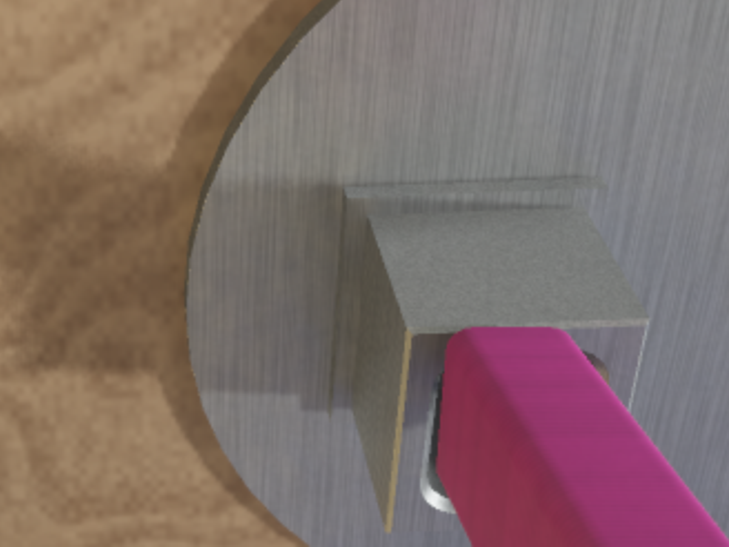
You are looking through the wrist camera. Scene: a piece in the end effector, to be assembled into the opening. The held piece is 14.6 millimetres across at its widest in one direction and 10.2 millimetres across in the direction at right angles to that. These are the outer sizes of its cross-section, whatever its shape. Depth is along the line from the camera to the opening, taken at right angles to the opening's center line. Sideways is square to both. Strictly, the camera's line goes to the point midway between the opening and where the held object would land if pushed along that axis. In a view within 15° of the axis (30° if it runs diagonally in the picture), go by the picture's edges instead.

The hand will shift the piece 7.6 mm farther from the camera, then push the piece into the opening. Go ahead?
Not yet. Swing the piece's back end 6° left and 13° farther from the camera, pivoting on its tip. Roll it 3° counterclockwise, as seen from its back end. Then make that move, and guide it straight in.
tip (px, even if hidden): (502, 406)
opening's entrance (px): (512, 434)
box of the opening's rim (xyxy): [425, 353, 605, 509]
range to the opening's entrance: 12.6 cm
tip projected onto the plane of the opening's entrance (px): (489, 374)
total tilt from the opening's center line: 14°
